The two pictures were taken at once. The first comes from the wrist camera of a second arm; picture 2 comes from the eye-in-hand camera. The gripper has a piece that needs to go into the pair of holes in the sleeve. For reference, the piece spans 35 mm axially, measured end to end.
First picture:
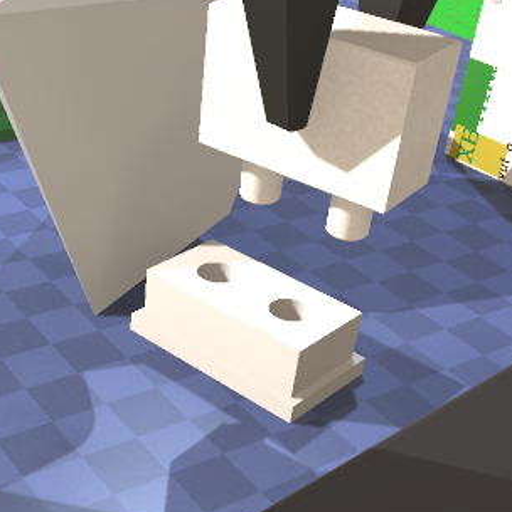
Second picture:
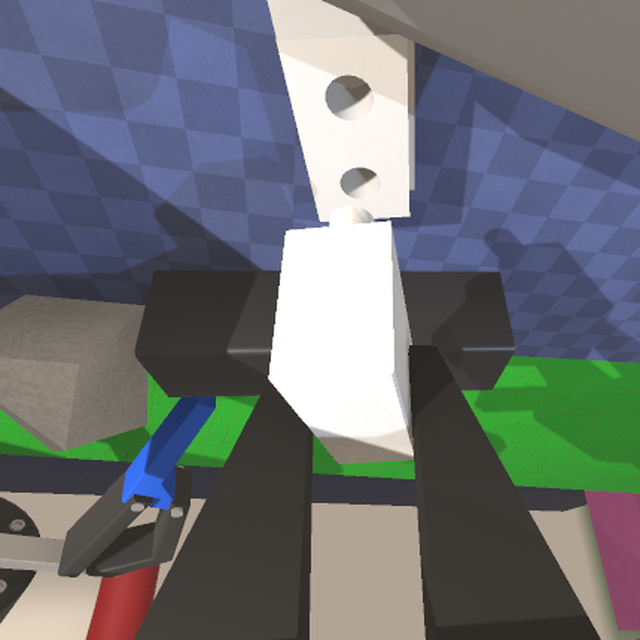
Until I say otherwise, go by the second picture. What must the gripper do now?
Turn the piece 4° clockwise, as seen from its tail end. Shift the piece 0.08 cm left and 0.88 cm towards the camera. Then push it straight in.

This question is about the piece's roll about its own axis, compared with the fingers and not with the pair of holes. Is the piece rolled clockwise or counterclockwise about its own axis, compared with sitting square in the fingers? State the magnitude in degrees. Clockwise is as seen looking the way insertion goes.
Counterclockwise, 9°

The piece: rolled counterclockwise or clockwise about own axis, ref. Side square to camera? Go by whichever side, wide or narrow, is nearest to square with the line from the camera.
Counterclockwise
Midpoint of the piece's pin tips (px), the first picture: [302, 214]
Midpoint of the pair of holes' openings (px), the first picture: [252, 290]
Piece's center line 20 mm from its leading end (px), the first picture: [318, 109]
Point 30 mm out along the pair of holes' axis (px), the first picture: [272, 149]
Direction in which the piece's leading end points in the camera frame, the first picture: [-0.05, 0.75, 0.66]
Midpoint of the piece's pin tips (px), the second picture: [362, 255]
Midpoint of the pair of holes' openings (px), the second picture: [355, 145]
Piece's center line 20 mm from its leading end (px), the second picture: [360, 347]
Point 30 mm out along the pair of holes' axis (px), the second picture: [357, 265]
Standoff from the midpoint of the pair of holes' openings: 2.04 cm
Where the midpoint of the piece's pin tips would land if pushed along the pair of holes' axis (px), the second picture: [360, 180]
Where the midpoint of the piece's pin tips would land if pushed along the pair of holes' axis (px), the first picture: [286, 308]
